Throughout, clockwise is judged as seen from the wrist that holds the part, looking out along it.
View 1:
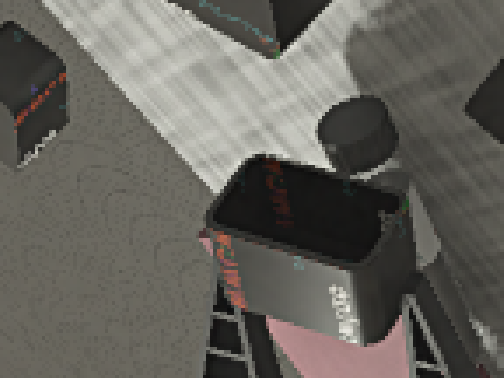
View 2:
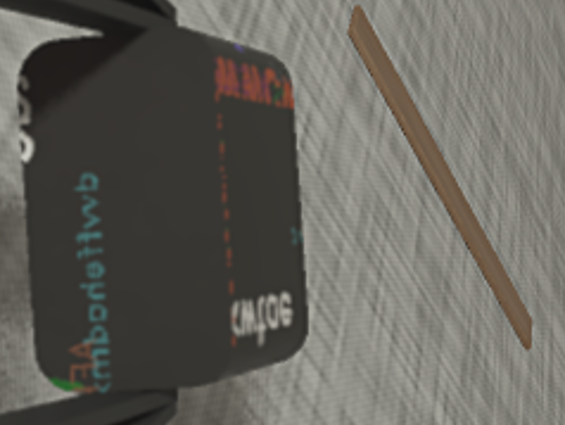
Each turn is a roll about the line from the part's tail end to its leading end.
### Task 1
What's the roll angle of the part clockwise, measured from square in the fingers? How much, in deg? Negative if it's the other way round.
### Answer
-4
